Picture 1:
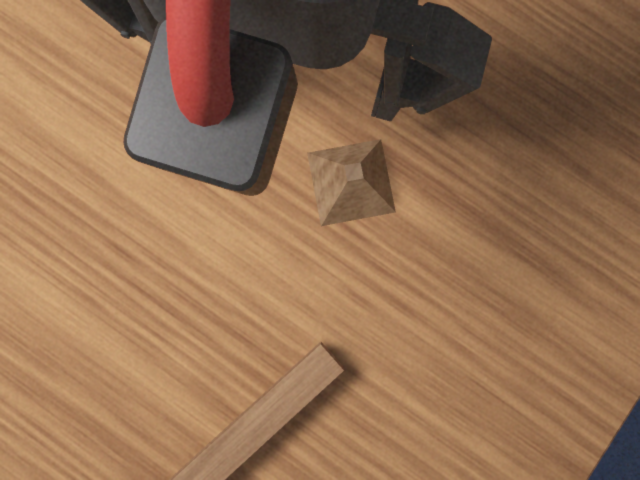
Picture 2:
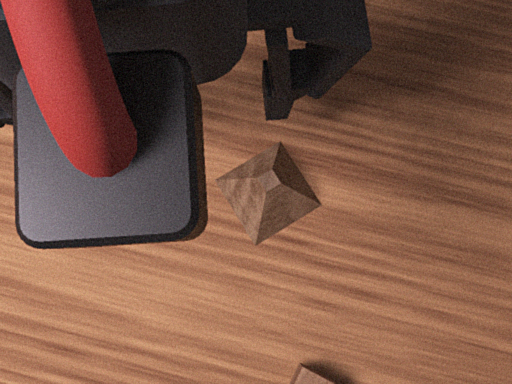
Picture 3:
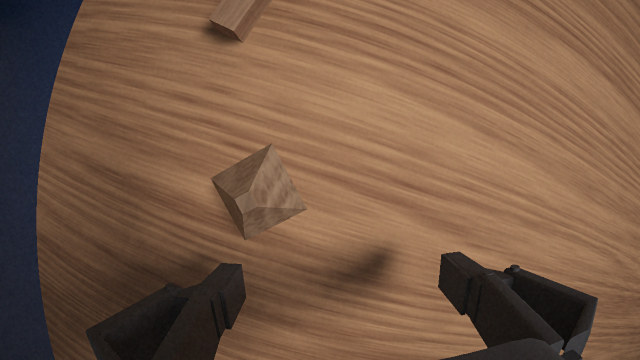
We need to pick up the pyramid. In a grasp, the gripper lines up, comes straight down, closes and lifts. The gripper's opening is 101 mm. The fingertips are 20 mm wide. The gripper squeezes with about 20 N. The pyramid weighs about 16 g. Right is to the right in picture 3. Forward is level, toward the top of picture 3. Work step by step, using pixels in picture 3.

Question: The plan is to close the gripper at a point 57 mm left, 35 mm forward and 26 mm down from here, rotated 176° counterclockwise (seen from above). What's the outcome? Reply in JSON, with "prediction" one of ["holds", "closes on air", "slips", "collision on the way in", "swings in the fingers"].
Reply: Open fingertips: (163, 196) and (330, 205)
Their height above the table: 19 mm
Way in: clear.
The fingers overlap it by 11 mm from their tips.
They meet a corner or a slope.
That's too steep for friction to hold.
Answer: {"prediction": "slips"}
